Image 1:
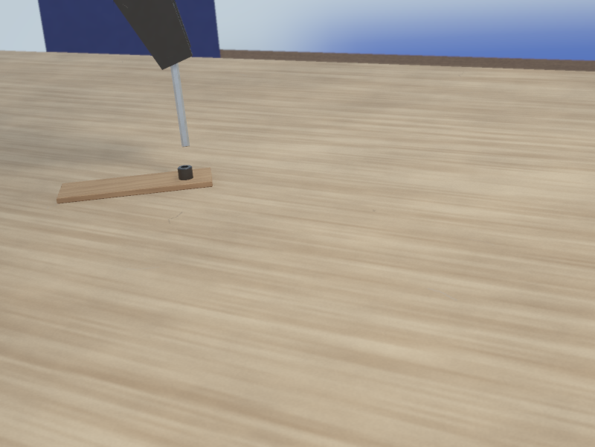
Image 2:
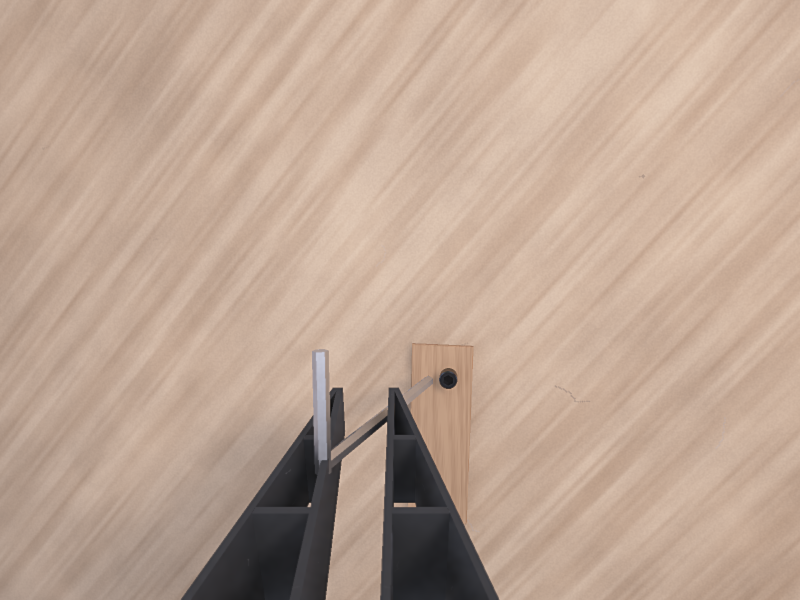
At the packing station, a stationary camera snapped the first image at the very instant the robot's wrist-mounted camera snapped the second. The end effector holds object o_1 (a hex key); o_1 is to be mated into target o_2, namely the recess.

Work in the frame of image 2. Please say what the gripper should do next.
Swing the hex key's back end 15 degrees right, pivoting on its leading end. Move the hex key 6.9 mm right and 1.8 mm down in the image. Then slide it straight in.
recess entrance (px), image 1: (184, 166)
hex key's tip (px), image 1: (185, 146)
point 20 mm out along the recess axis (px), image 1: (179, 125)
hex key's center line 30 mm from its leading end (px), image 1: (176, 83)
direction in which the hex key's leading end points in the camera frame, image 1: [0.13, 0.99, 0.08]
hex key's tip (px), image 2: (428, 380)
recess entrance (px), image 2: (448, 380)
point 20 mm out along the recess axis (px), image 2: (446, 394)
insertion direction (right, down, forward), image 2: [0.11, -0.11, 0.99]
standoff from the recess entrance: 7.8 mm
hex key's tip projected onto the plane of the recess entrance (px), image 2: (430, 375)
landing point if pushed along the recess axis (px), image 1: (187, 162)
